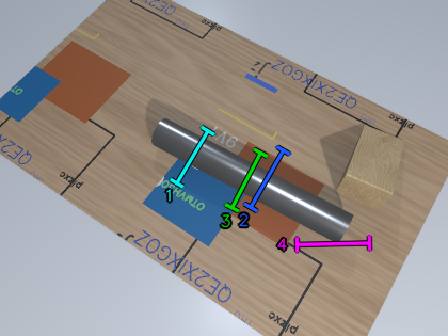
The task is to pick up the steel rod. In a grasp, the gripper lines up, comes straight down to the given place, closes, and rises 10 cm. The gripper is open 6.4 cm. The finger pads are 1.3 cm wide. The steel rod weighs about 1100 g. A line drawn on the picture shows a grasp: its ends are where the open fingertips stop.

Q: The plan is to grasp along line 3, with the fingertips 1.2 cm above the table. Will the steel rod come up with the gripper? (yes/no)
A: yes
